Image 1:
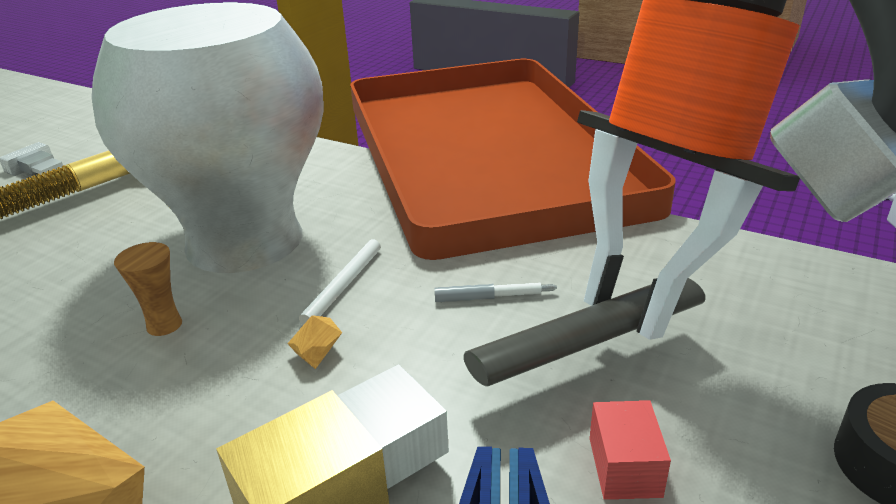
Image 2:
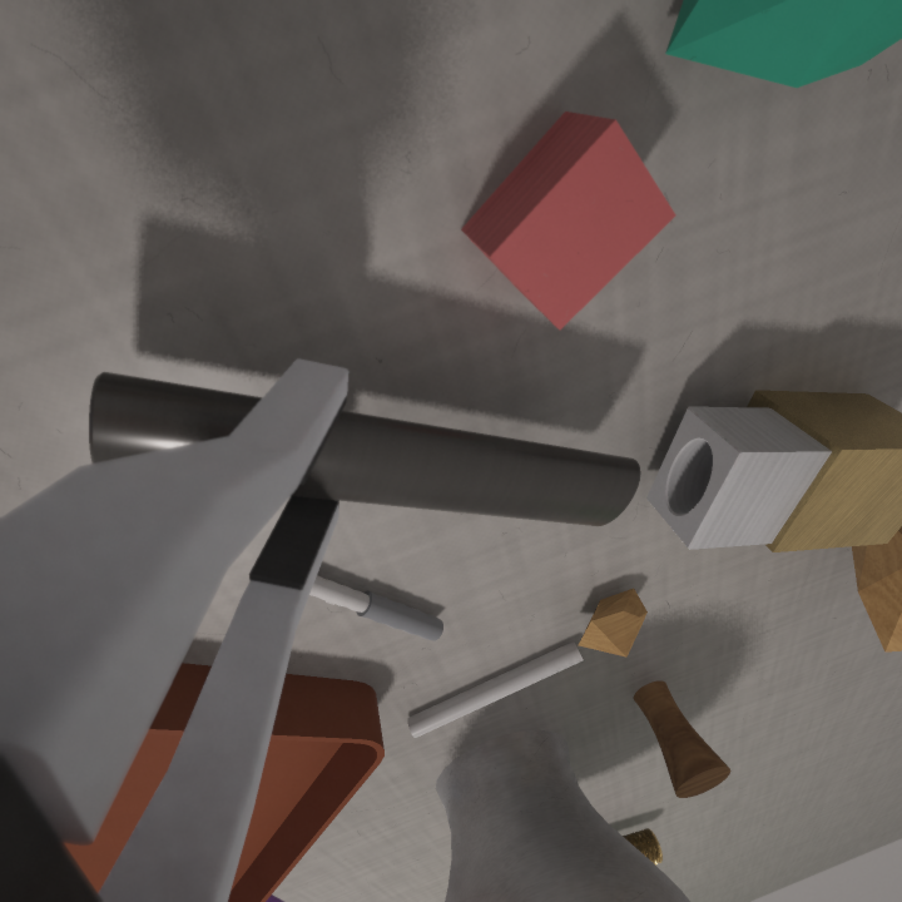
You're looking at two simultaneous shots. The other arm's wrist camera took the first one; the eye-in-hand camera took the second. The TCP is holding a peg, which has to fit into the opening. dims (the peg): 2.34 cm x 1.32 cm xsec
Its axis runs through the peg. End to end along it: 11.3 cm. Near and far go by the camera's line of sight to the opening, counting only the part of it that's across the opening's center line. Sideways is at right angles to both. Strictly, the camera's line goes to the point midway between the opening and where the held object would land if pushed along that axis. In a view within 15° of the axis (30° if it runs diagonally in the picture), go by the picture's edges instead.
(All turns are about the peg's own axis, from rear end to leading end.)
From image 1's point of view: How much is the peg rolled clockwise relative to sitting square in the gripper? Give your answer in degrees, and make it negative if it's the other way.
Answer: -11

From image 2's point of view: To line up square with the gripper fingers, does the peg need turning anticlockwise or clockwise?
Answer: Anticlockwise

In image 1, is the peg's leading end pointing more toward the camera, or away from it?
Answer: Toward

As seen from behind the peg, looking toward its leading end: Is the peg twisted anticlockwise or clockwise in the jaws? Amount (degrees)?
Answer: 11° clockwise
